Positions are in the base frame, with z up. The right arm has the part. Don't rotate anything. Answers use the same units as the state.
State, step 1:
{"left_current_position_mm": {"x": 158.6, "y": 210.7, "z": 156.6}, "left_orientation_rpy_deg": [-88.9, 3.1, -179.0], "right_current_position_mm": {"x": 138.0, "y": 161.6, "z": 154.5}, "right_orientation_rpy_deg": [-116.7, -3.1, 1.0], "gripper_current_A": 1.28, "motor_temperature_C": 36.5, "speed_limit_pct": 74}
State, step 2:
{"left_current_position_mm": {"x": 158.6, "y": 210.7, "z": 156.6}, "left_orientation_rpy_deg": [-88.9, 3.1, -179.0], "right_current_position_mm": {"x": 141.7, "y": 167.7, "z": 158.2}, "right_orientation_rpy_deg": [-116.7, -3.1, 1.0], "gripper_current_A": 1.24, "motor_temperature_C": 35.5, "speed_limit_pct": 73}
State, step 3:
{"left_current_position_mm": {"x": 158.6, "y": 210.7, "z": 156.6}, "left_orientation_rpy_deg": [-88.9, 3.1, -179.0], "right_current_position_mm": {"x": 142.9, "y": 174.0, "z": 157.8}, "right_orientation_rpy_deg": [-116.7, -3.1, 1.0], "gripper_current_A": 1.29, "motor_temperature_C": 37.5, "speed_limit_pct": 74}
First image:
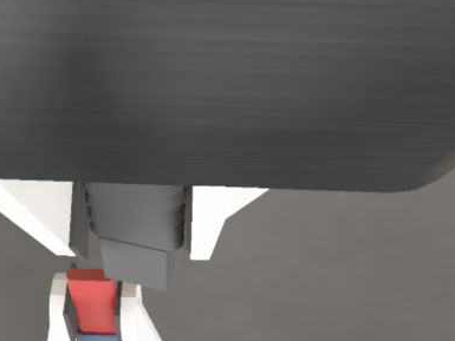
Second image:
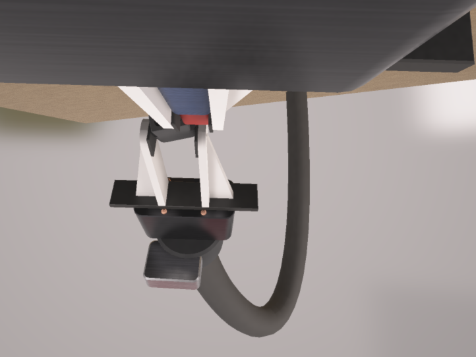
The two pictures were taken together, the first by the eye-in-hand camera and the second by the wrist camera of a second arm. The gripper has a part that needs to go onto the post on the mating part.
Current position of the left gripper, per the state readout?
{"x": 158.6, "y": 210.7, "z": 156.6}

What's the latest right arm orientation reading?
[-116.7, -3.1, 1.0]
